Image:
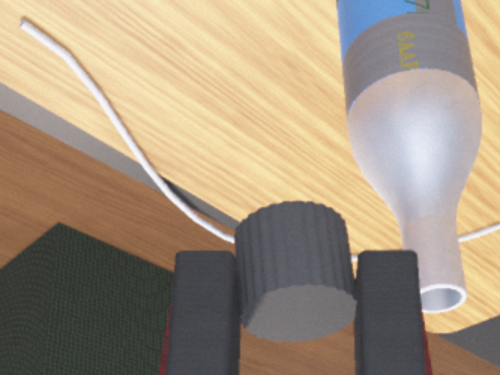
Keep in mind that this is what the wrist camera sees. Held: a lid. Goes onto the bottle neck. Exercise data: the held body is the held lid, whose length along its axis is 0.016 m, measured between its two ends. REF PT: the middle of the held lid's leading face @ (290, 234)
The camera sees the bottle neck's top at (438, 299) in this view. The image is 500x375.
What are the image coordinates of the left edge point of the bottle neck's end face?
(409, 302)
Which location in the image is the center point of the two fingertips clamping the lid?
(296, 277)
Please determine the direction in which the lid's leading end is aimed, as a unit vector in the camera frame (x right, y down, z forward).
[-0.09, -0.89, 0.44]
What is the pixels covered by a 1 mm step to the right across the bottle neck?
5.0
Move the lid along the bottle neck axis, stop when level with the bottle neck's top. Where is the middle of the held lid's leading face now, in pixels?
(290, 231)
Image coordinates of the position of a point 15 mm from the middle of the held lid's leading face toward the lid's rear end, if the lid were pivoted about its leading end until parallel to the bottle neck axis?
(294, 311)
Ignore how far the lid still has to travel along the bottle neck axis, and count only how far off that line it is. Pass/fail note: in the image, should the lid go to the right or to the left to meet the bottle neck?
To the right
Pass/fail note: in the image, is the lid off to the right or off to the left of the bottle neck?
Off to the left
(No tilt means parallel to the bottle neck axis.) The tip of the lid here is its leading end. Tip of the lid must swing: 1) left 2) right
2
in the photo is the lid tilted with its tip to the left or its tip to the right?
left
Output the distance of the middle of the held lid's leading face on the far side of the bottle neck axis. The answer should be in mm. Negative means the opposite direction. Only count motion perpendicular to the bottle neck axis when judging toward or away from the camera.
-30
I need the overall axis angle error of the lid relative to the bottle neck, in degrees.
3.1°
